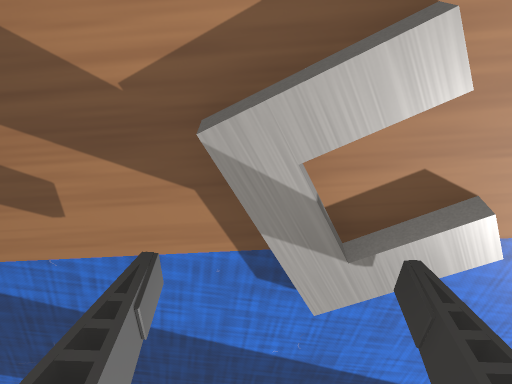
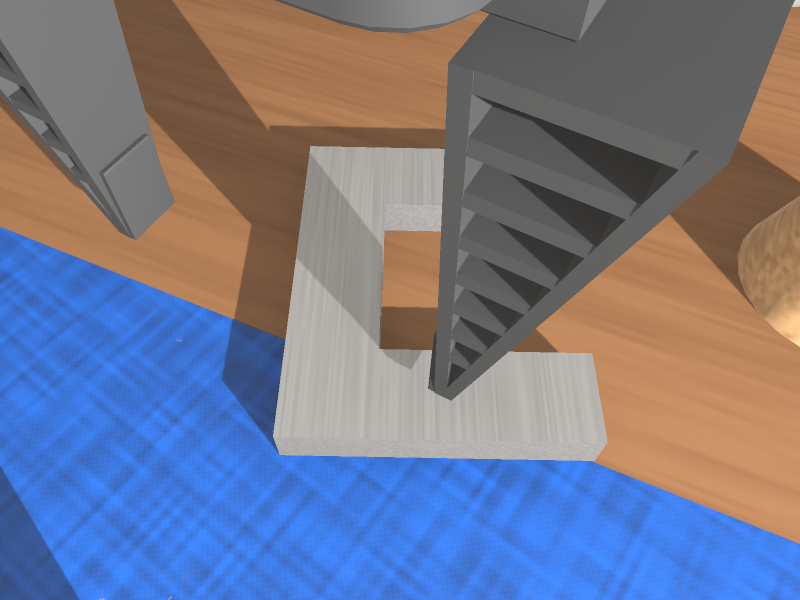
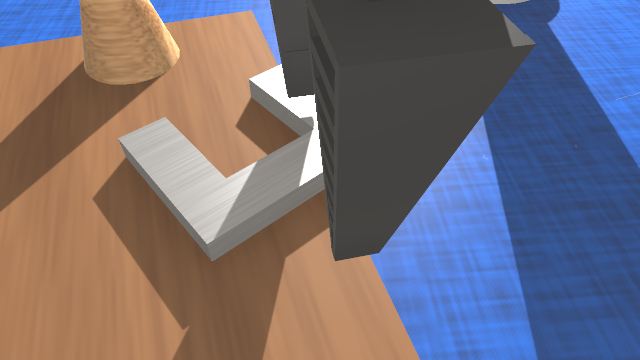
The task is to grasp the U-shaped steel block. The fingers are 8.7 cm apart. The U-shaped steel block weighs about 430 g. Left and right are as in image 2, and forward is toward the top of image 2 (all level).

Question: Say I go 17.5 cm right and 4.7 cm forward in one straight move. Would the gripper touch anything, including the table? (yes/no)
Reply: yes
